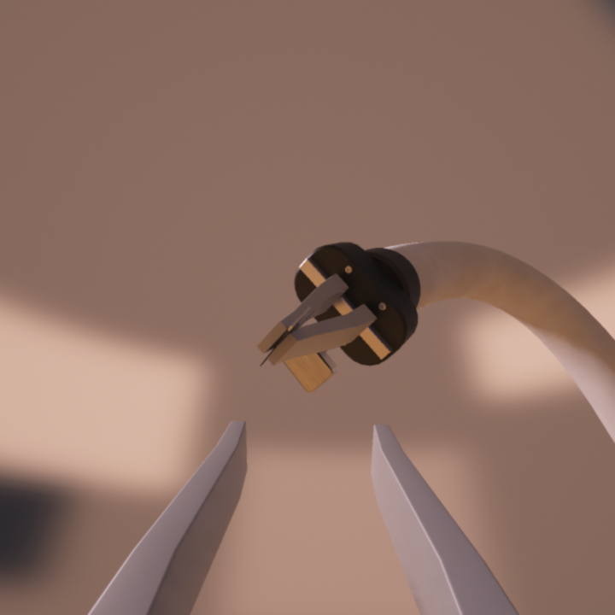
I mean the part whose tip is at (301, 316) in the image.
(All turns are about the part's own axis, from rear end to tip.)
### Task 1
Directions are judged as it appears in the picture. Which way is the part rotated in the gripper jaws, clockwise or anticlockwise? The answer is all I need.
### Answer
anticlockwise
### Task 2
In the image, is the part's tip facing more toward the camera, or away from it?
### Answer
toward
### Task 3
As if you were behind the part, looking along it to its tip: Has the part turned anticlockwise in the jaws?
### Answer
no
